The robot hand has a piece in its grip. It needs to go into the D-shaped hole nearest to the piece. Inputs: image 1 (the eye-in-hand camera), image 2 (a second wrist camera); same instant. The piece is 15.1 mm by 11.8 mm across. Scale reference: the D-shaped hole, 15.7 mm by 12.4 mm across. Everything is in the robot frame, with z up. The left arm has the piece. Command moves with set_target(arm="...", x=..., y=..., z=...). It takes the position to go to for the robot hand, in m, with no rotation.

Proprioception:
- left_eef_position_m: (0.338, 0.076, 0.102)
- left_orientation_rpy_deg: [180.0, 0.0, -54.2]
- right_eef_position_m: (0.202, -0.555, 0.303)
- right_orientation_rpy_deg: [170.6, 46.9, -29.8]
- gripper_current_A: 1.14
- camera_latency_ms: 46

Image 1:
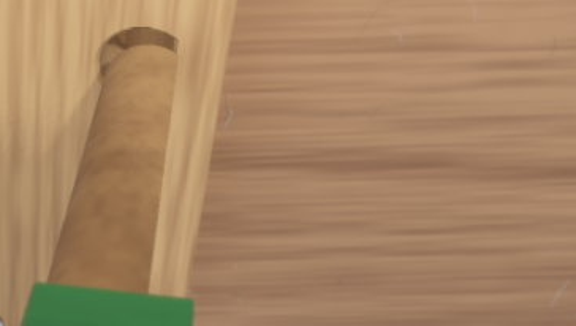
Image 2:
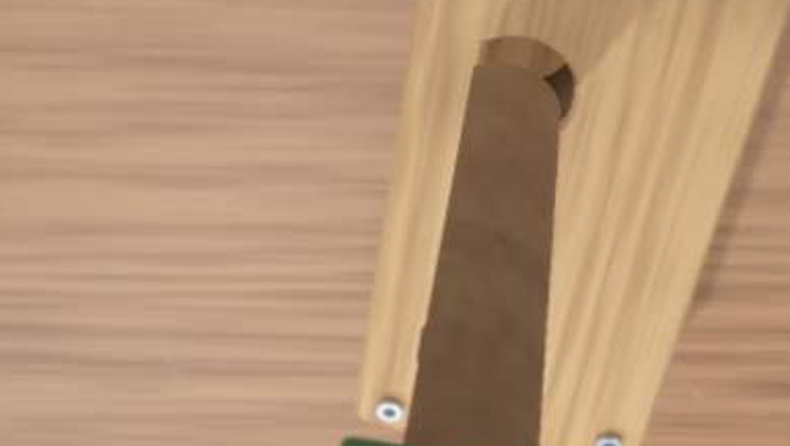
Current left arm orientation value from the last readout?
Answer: [180.0, 0.0, -54.2]

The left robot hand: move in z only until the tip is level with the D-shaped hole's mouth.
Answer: set_target(arm="left", x=0.338, y=0.076, z=0.098)
